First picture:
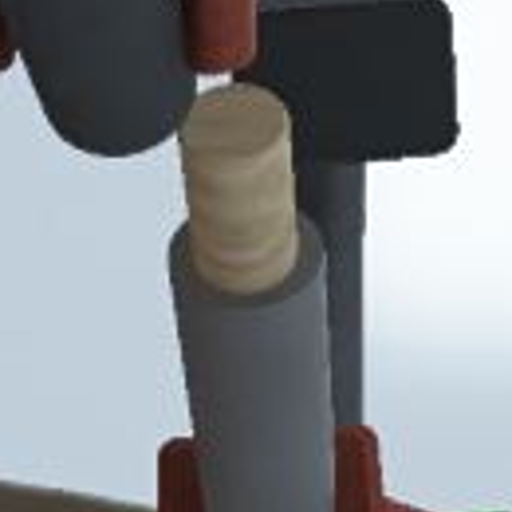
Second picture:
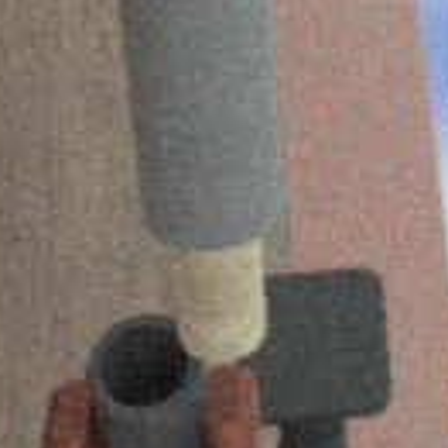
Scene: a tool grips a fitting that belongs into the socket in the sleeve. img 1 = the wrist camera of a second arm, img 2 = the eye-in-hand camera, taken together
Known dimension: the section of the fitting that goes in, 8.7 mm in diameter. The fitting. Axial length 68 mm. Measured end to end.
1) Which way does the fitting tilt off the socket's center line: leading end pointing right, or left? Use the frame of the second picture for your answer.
Left

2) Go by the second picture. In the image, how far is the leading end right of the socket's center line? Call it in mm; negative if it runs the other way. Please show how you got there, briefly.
Leading end at (222, 331), socket at (144, 365)
Gap along the axis ≈ 4.3 mm
Pushed straight in, it lands at (225, 349)
Its miss has a component of 82.5 px right
Scale that way ≈ 9.94 px/mm
Offset = 82.5 / 9.94 = 8.3 mm
So: 8.3

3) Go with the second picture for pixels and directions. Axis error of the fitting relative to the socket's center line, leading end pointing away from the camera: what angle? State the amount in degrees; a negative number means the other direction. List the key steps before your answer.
If it were straight, the fitting would be seen about 26° from end-on
It's seen about 46° from end-on
Its tail end leans 46 - 26 = 20° away from the camera, so its leading end points toward the camera
So: -20
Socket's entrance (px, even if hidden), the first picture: (119, 87)
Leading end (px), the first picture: (232, 120)
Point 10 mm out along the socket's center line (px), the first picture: (135, 140)
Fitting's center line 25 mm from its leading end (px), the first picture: (251, 319)
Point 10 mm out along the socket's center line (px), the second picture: (133, 321)
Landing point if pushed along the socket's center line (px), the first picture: (228, 97)
